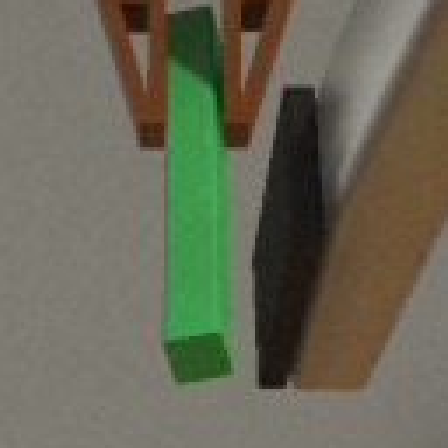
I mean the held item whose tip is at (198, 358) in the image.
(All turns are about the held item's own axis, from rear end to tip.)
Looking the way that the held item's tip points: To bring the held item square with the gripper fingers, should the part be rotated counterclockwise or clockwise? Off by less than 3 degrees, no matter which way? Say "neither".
Counterclockwise
